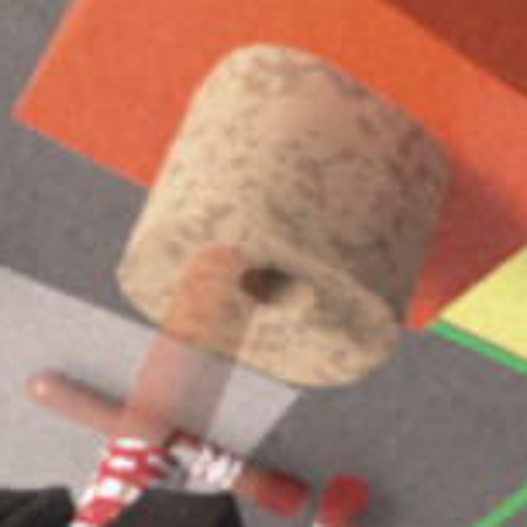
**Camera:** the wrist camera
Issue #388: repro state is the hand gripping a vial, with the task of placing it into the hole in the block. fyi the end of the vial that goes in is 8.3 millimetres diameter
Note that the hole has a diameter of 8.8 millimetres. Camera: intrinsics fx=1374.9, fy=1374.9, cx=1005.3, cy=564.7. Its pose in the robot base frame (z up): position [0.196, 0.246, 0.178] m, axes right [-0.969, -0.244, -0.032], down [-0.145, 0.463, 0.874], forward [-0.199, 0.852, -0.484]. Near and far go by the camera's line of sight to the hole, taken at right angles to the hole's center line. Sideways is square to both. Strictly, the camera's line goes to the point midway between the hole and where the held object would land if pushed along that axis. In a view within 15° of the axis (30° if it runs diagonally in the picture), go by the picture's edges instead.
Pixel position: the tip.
[236, 254]
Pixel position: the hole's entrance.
[278, 292]
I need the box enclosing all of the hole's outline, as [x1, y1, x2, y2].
[241, 269, 316, 314]
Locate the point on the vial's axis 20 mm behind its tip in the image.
[179, 389]
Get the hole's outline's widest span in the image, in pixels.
78
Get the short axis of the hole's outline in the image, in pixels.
38
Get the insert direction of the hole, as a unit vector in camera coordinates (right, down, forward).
[0.03, -0.87, 0.48]
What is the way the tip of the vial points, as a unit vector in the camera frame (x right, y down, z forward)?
[0.07, -0.88, 0.46]
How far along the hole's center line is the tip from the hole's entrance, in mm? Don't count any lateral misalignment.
1.8 mm
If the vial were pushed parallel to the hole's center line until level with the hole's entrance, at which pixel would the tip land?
[241, 243]
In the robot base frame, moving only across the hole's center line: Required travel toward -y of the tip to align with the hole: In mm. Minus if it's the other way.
-8.9
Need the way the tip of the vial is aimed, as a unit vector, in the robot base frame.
[-0.03, -0.04, -1.00]
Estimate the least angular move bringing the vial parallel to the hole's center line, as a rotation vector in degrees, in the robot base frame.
[2, -2, 0]
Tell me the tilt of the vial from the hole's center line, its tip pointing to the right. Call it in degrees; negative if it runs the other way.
1
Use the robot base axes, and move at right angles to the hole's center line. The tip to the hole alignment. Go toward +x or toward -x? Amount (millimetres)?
2.6 mm -x
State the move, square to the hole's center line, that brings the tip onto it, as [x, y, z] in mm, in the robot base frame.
[-2.6, 8.9, 0.0]
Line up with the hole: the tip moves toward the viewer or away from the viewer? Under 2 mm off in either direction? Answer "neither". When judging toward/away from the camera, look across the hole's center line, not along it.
Away
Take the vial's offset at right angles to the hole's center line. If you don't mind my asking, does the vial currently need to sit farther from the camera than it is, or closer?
farther
